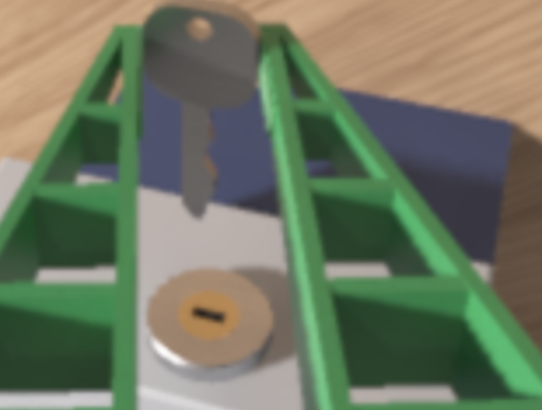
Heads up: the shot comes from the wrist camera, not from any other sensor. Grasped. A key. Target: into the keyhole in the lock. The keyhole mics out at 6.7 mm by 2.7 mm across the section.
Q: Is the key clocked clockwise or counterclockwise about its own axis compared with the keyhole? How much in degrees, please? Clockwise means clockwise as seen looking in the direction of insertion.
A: Can't tell exactly from this view: probably between 12 degrees clockwise and 22 degrees counterclockwise. I'd look again from closer, or from another side.
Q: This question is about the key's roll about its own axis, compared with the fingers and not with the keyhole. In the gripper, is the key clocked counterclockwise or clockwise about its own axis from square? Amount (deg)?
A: Unclear from this view: somewhere between 34 degrees clockwise and 0 degrees. A closer look or another angle would help.
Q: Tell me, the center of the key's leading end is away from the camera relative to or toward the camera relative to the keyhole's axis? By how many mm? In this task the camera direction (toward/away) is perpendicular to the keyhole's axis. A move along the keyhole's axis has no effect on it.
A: Toward, 2 mm
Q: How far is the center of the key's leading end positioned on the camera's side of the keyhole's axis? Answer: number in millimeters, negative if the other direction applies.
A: 2
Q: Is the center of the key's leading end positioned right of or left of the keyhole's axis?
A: Left
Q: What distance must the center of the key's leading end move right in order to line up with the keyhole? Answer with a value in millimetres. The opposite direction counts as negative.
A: 2
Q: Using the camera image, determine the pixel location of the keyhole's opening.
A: x=208, y=315
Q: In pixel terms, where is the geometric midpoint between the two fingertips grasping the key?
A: x=199, y=36
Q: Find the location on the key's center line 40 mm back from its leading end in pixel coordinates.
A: x=201, y=36
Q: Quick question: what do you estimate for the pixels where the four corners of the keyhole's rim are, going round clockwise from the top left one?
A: x=194, y=305, x=227, y=313, x=223, y=324, x=190, y=316
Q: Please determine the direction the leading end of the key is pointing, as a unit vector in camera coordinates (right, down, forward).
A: [0.01, 0.81, 0.59]
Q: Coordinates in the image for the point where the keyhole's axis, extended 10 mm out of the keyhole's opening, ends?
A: x=209, y=280
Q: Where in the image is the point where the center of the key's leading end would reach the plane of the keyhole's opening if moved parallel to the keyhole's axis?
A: x=198, y=322
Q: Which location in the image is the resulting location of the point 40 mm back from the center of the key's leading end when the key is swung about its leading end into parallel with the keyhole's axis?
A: x=201, y=36
